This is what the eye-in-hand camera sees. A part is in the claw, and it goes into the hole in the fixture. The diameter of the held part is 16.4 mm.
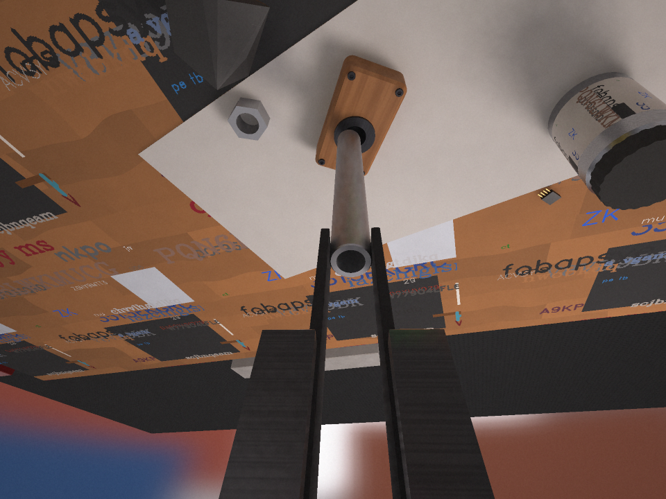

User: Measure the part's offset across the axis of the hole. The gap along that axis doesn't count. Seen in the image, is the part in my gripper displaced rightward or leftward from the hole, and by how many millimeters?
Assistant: Leftward, 4.1 mm
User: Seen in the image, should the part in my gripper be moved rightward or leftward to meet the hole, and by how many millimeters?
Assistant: Rightward, 4.1 mm
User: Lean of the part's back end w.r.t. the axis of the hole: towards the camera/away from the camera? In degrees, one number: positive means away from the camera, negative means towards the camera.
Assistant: -13
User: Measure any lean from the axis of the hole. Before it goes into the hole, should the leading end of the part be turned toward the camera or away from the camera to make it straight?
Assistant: toward
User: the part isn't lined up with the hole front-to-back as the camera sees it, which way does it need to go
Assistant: back, away from the camera
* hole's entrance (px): [354, 136]
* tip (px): [348, 141]
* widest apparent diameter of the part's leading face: 23 px
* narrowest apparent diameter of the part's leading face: 23 px
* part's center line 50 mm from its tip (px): [349, 168]
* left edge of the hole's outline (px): [342, 137]
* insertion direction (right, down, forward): [0.03, -0.76, 0.65]
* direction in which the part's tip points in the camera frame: [0.03, -0.59, 0.81]
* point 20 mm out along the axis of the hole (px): [354, 152]
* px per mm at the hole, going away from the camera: 1.2
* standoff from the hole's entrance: 9.5 mm
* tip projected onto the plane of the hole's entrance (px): [348, 134]
